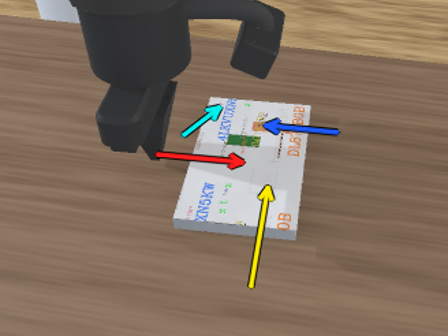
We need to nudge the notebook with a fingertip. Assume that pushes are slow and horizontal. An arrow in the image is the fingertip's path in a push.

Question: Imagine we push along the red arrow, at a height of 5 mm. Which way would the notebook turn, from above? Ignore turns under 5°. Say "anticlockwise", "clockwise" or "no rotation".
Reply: no rotation

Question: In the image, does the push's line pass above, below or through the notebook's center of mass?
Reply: Through it

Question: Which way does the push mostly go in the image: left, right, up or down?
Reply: right

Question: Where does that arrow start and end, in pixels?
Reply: From (157, 154) to (241, 162)
